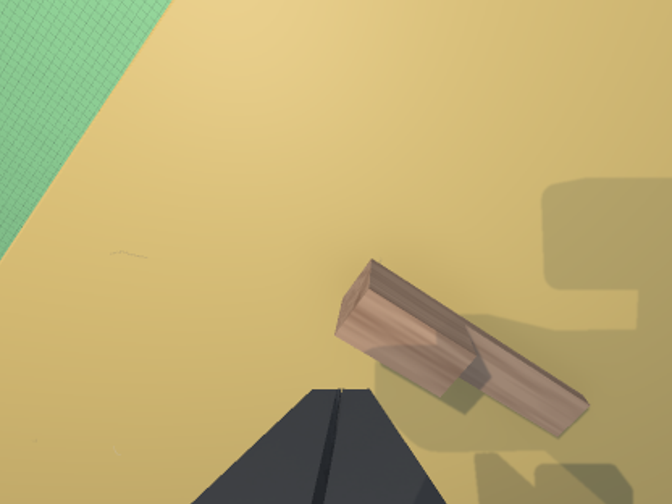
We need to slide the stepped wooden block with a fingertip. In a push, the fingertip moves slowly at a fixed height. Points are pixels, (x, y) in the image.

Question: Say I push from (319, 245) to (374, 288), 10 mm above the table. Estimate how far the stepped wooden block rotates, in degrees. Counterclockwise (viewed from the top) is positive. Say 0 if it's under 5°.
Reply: 0
